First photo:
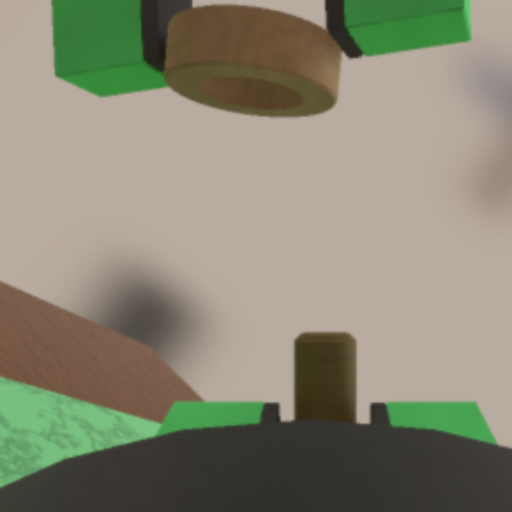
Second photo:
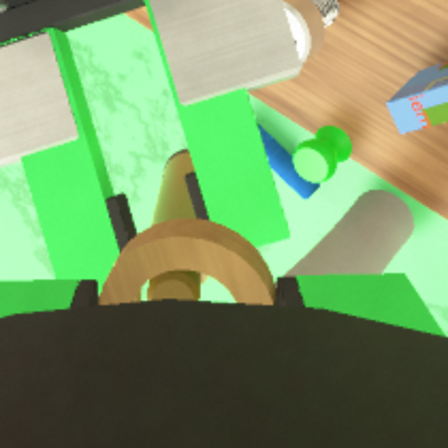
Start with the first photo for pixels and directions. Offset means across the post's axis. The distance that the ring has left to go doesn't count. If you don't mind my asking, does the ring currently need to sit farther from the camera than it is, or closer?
farther
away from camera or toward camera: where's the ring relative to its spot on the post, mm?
toward camera, 12.9 mm
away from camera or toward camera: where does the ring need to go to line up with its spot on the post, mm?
away from camera, 12.9 mm
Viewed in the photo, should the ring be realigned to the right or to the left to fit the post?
Right
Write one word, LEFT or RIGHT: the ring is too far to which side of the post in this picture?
LEFT
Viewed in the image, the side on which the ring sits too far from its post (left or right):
Left
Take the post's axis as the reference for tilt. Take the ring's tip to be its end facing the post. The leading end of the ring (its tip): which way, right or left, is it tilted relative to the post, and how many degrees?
Left, 5°
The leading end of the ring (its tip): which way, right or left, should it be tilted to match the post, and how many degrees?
Right, 5°
